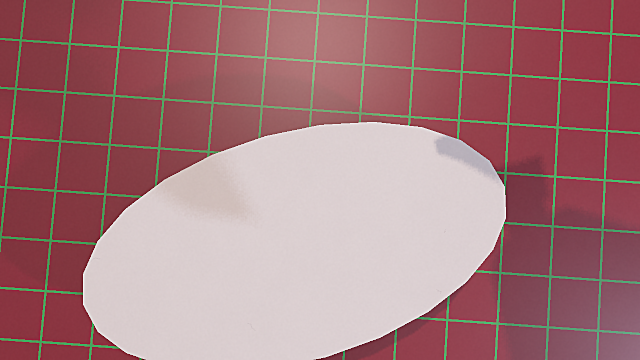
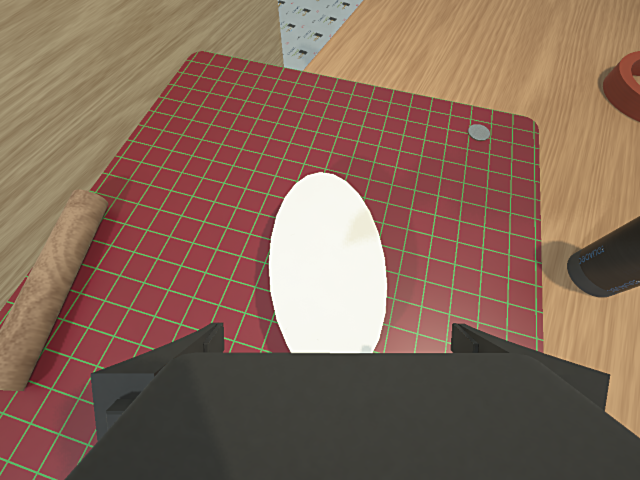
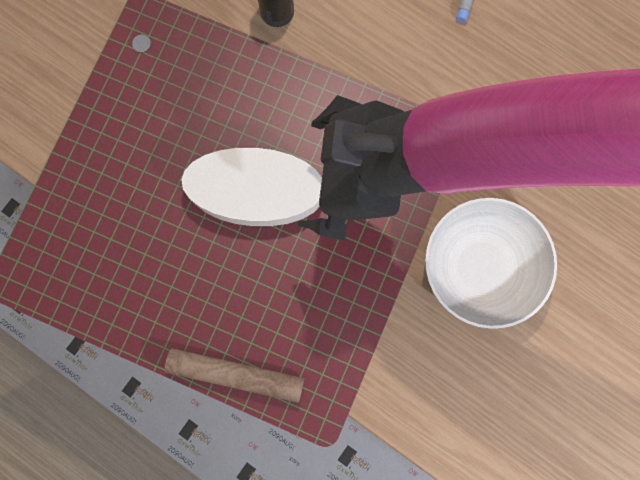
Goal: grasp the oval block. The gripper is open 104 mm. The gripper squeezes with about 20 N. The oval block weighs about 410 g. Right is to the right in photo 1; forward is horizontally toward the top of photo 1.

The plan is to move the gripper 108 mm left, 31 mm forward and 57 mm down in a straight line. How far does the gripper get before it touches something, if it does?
All the way
